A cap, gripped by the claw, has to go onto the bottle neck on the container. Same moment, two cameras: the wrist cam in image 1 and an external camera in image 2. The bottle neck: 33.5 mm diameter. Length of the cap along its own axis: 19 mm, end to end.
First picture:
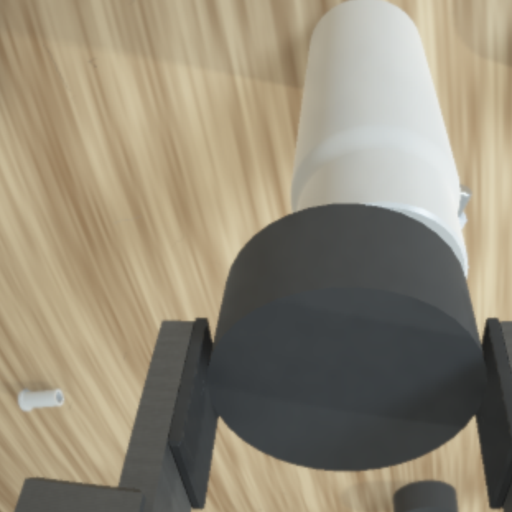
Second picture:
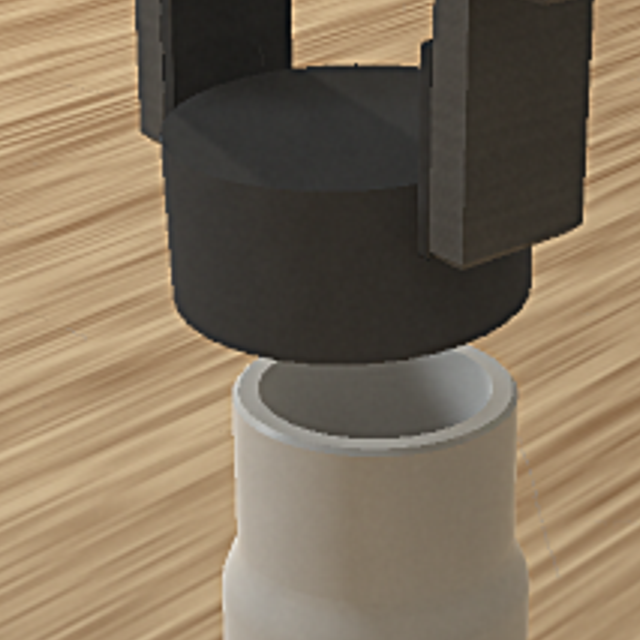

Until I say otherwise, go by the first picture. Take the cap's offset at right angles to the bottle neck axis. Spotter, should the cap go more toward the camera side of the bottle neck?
No
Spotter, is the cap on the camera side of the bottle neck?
Yes
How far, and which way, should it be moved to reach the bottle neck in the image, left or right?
6.0 mm right
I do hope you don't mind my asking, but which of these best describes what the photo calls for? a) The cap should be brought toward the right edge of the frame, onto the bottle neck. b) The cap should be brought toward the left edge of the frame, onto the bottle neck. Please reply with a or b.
a
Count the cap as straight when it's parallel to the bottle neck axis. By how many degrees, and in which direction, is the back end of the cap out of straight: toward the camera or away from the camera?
2°, toward the camera
